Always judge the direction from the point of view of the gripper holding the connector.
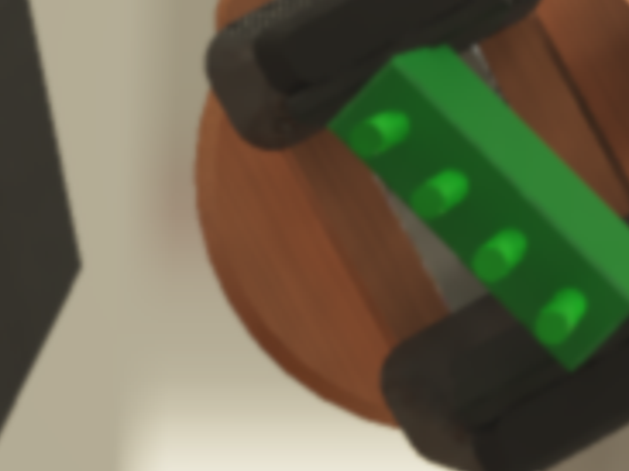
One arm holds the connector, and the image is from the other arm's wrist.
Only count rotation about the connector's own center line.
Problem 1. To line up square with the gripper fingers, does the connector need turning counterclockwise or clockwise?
counterclockwise
